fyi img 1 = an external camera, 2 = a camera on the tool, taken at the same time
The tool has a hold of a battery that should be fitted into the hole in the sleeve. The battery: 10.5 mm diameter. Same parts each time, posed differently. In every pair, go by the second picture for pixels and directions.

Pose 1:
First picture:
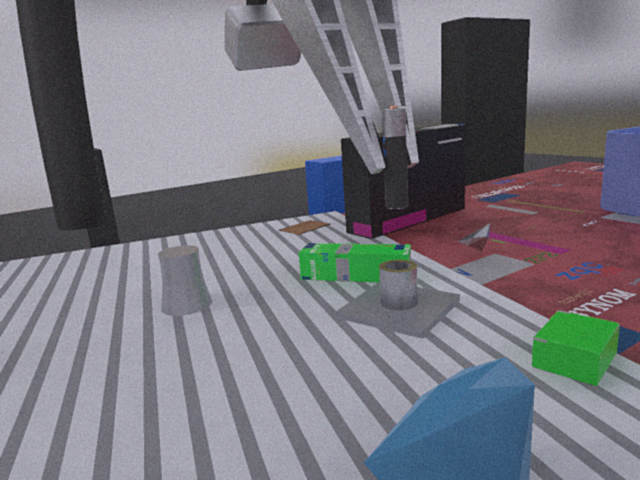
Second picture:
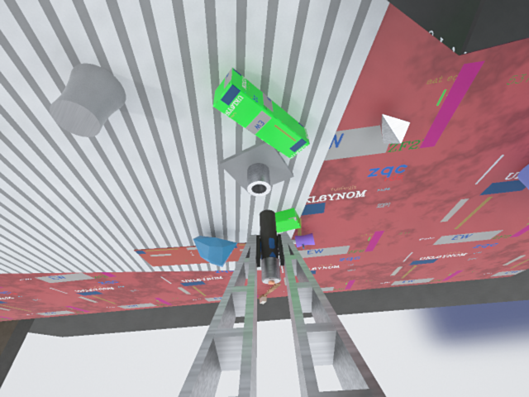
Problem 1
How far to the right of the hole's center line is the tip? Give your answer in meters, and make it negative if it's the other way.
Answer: 0.0047
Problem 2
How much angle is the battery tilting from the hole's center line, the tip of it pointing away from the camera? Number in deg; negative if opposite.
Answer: 0.2

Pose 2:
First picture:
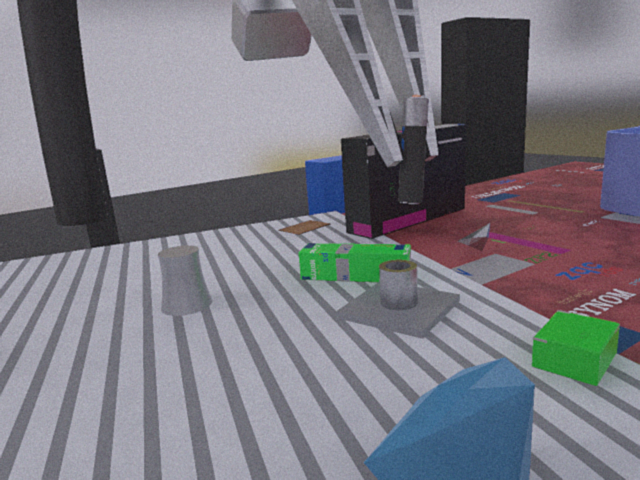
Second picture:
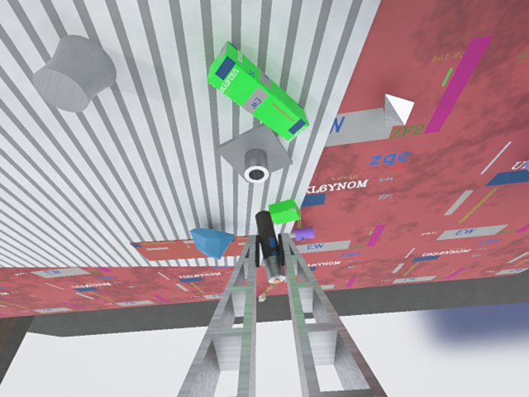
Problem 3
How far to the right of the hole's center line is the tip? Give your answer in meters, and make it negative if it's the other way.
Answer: 0.0031
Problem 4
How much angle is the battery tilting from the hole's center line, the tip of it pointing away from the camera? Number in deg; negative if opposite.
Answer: 3.0
